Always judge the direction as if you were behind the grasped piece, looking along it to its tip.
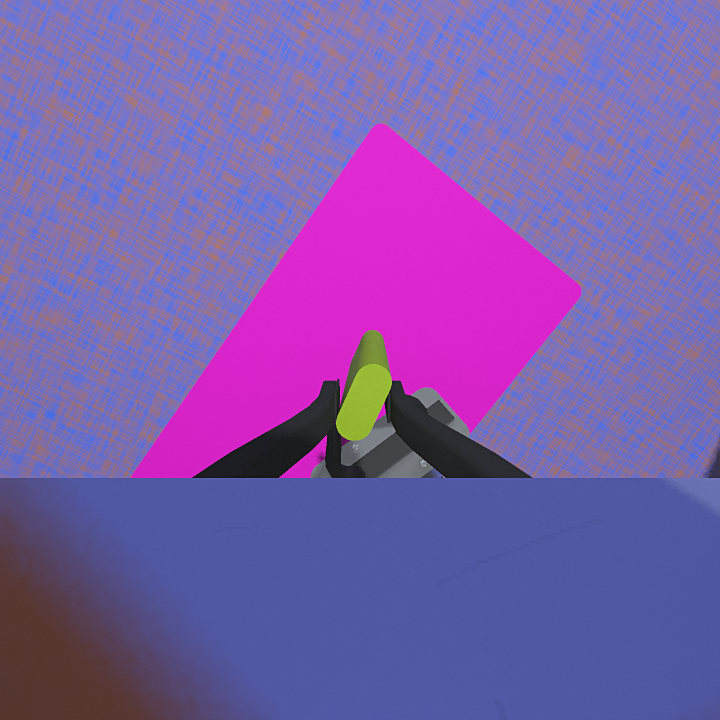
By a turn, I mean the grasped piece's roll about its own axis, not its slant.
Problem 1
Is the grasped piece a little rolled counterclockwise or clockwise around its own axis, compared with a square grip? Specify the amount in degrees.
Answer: Clockwise, 24 deg
